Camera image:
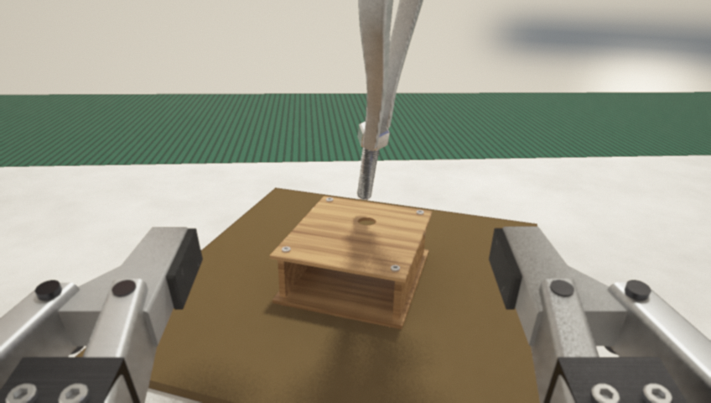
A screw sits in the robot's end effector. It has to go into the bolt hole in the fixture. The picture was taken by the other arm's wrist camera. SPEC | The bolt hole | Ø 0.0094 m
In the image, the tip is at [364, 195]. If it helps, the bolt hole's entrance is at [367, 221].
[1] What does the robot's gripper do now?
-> Swing the screw's rear end 5 degrees left and 19 degrees away from the camera, pivoting on its tip. Move the screw 1.8 mm right and 6.7 mm toward the camera. Then guide it straight in.
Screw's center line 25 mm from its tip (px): [370, 156]
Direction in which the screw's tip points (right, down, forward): [-0.10, 0.73, 0.68]
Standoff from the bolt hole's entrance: 11.4 mm
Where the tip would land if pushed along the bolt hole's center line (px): [363, 215]
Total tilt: 19 degrees
